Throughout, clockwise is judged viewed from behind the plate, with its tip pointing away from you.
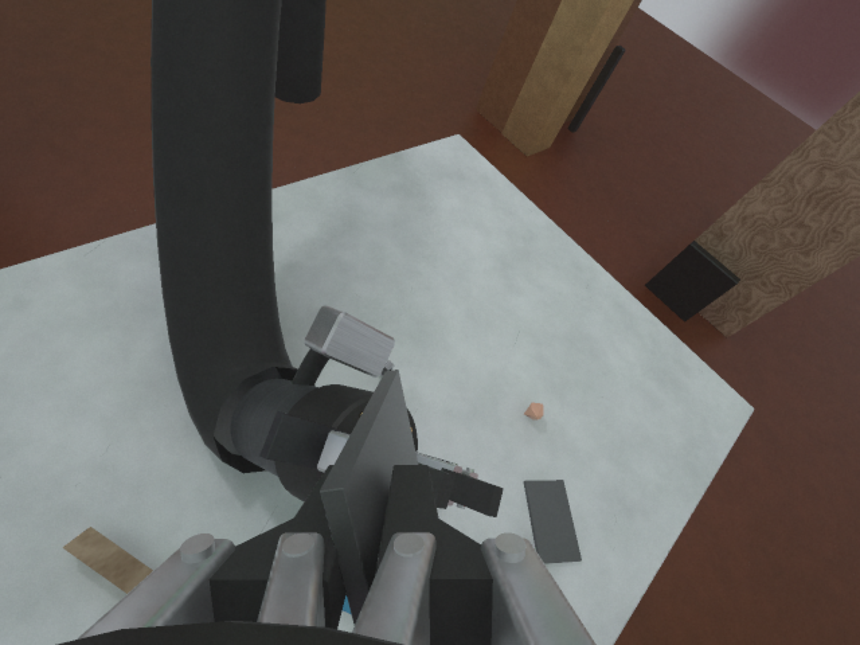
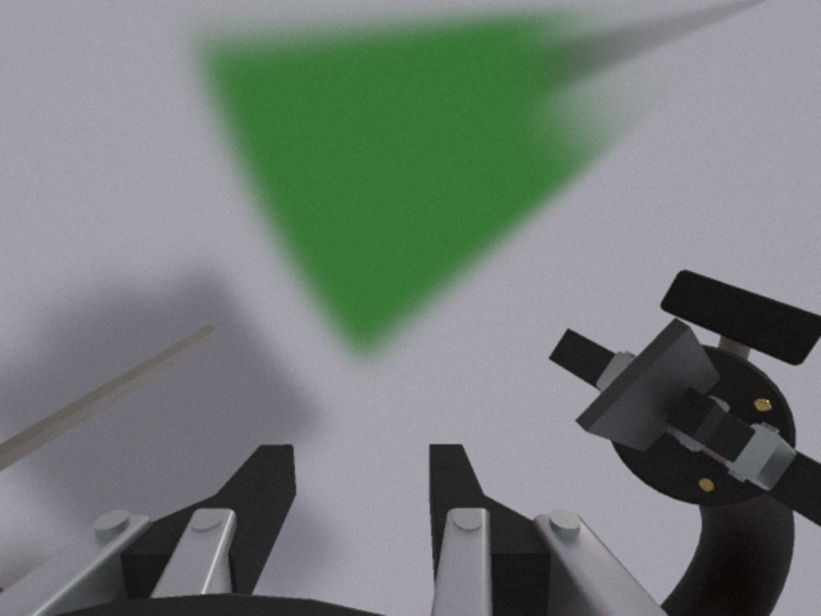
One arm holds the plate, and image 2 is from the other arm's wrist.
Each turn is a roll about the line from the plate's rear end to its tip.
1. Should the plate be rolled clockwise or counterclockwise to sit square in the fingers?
Clockwise
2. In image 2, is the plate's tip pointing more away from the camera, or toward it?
Toward
